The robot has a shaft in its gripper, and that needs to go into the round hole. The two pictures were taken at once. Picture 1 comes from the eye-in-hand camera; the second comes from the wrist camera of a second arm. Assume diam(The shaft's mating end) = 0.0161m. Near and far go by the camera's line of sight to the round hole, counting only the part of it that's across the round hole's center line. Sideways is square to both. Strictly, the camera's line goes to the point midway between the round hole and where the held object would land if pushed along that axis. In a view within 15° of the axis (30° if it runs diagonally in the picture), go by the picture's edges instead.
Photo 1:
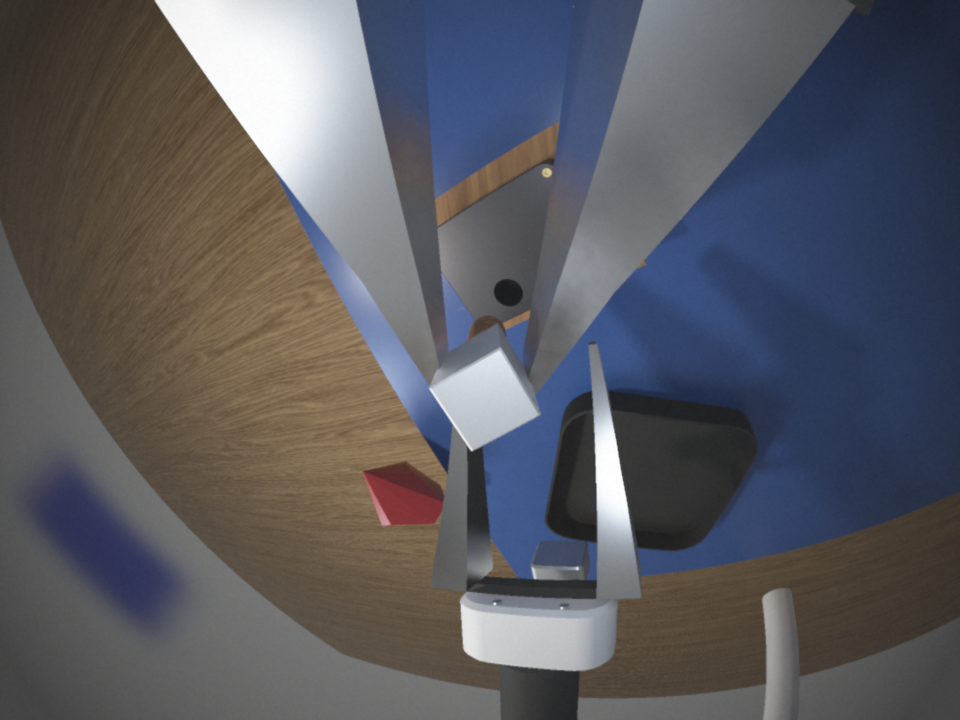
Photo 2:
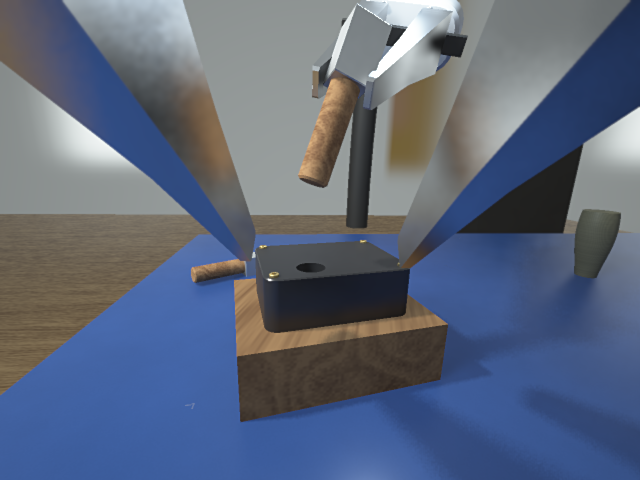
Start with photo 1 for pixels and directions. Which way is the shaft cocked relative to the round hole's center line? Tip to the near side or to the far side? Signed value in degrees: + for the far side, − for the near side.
21.8
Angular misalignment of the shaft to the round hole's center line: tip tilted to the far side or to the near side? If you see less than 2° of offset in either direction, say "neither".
far side
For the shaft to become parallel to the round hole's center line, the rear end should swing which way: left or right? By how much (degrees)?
left, 4.9°
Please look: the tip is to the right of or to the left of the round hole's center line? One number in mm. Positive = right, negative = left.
-0.1
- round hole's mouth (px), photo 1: [508, 292]
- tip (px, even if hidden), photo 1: [487, 332]
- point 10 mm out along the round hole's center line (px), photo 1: [504, 300]
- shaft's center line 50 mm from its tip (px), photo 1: [486, 363]
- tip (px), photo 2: [312, 182]
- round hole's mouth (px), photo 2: [310, 267]
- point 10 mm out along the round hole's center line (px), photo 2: [311, 250]
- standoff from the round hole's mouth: 46.1 mm
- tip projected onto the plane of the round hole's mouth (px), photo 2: [310, 267]
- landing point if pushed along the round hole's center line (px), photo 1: [508, 292]
